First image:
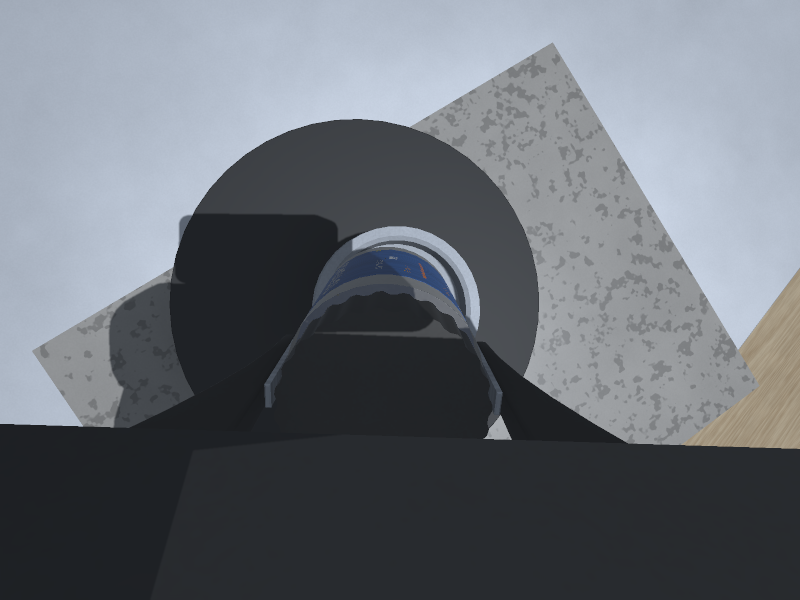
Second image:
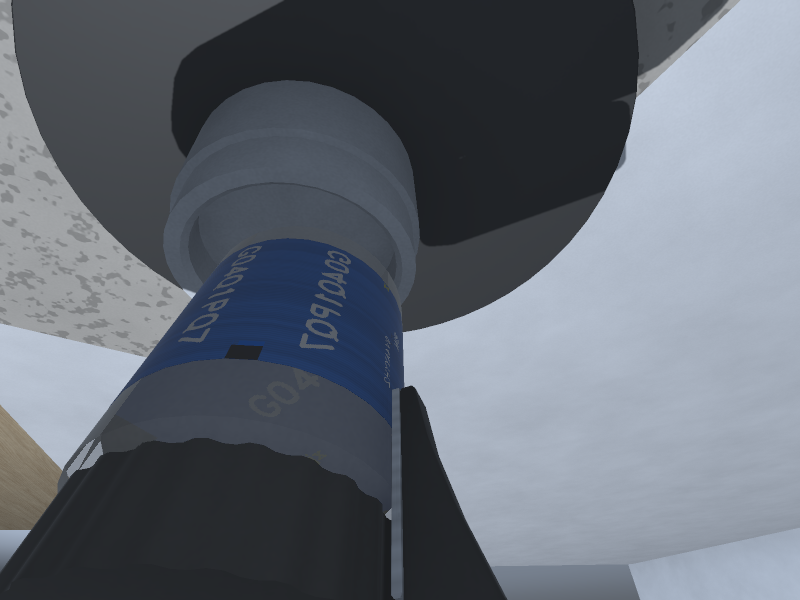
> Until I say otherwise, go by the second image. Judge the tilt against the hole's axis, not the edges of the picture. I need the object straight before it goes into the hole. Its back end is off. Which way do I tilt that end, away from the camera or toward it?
Away from the camera.
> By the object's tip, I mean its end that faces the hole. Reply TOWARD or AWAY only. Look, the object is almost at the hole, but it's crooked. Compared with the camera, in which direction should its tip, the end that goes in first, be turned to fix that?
TOWARD
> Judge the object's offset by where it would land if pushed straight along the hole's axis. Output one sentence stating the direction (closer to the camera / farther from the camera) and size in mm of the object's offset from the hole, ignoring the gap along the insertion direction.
The object is 3.6 mm closer to the camera.
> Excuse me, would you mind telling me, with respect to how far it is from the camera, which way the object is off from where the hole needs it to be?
Too near the camera
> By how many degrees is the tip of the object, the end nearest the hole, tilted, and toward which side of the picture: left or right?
7° to the right
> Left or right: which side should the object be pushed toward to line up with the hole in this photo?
left
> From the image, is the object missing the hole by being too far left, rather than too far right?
No
